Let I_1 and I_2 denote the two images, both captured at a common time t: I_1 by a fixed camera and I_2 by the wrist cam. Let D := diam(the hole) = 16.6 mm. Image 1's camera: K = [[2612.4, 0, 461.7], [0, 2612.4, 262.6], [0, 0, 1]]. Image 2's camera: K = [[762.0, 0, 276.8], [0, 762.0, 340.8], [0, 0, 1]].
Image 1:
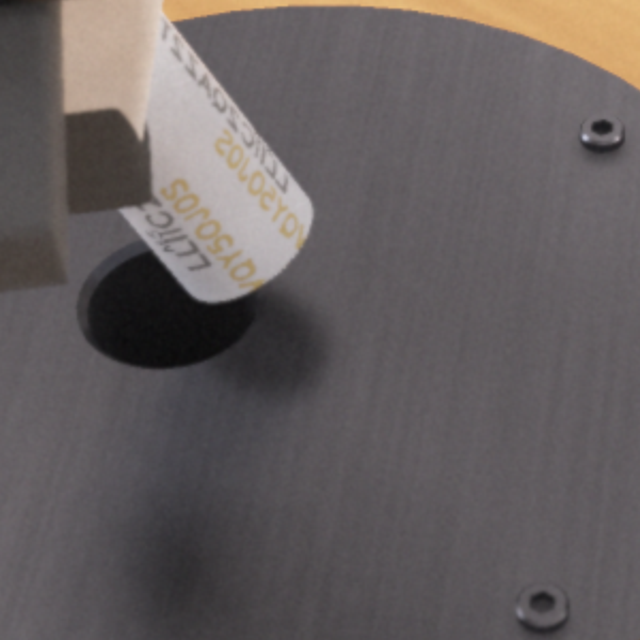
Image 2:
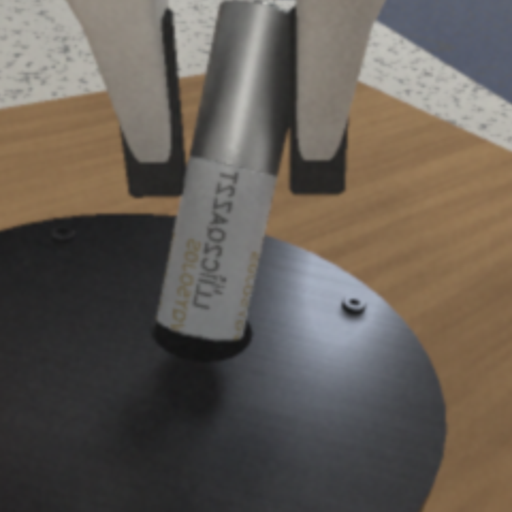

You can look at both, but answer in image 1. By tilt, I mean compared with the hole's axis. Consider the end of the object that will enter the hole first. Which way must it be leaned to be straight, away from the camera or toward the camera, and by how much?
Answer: Away from the camera, 9°
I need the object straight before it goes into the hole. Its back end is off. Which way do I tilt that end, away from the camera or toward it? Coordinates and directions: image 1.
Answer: Toward the camera.
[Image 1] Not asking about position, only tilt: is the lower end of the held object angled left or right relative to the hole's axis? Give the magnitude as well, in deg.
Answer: right, 25 degrees
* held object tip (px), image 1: (250, 246)
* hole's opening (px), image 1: (171, 299)
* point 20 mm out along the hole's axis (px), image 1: (141, 146)
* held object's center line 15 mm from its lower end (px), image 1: (161, 138)
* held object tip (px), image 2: (199, 329)
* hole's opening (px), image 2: (201, 329)
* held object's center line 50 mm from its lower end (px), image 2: (266, 13)
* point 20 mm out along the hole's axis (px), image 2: (212, 231)
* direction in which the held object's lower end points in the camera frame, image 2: [-0.22, 0.96, 0.19]
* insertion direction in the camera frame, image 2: [-0.15, 0.78, 0.60]
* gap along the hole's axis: 6.2 mm
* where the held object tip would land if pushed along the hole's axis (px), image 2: (196, 358)
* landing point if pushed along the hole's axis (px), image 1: (257, 292)
